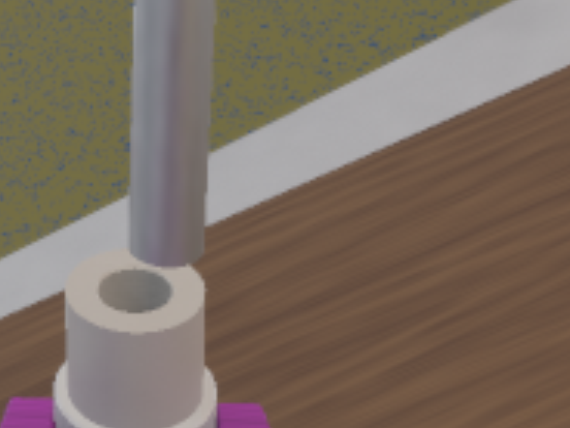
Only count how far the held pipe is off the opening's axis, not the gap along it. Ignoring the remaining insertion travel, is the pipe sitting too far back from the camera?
No.
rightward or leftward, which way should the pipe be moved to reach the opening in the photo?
leftward
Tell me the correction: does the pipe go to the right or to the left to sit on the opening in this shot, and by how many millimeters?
To the left, 3.3 millimeters
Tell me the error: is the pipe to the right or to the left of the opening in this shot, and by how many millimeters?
To the right, 3.3 millimeters
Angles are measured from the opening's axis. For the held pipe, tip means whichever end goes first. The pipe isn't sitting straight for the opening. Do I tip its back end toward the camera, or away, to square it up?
Toward
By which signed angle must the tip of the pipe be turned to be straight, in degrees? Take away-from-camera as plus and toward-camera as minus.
+2°
